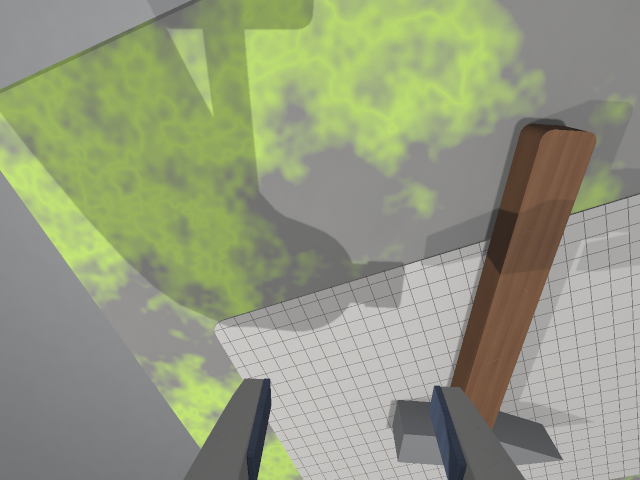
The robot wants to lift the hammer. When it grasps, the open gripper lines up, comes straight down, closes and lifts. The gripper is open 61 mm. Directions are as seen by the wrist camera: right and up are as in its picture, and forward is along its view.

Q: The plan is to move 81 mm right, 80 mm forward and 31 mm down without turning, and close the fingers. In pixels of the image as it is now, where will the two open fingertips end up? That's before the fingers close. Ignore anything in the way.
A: [423, 388] and [526, 392]

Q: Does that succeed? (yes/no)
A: yes

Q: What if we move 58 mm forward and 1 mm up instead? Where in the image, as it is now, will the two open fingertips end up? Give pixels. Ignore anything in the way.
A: [285, 346] and [398, 350]

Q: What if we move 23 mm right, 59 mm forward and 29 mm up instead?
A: [328, 294] and [441, 298]

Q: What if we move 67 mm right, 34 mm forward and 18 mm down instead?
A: [421, 399] and [552, 405]
